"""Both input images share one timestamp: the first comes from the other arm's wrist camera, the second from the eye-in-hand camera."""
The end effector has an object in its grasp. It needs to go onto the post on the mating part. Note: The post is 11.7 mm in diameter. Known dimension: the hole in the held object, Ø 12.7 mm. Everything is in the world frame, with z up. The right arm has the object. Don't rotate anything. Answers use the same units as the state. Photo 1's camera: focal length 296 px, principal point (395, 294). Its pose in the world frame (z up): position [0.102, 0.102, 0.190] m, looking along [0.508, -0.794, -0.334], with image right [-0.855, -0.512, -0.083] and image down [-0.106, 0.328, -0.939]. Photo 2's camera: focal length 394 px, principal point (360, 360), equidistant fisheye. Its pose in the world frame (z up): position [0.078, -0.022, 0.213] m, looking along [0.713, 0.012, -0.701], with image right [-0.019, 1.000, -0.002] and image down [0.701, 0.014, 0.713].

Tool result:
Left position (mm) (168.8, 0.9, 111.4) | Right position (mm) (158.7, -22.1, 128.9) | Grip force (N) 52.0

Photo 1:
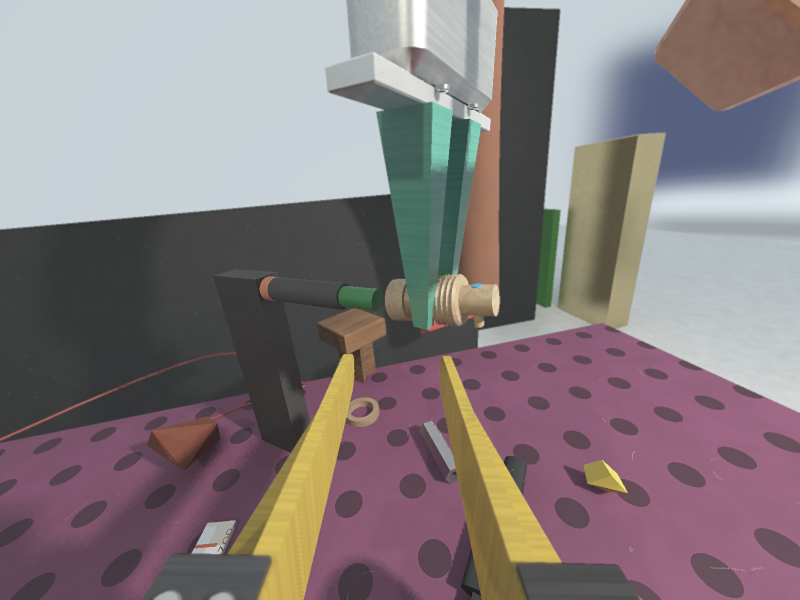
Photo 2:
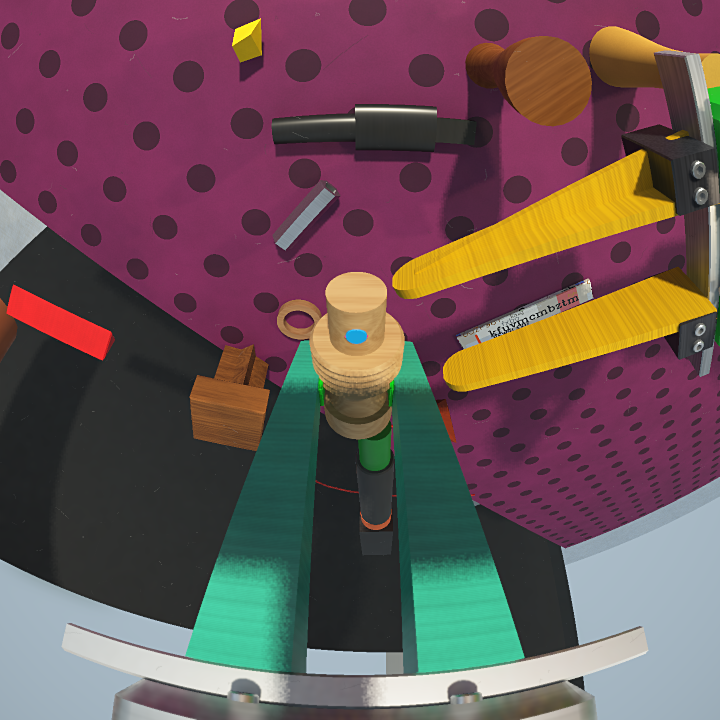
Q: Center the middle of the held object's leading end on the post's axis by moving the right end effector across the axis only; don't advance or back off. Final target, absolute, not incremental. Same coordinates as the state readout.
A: (158.4, -17.1, 129.8)
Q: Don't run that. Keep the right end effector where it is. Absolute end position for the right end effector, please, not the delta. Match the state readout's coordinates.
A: (158.7, -22.1, 128.9)
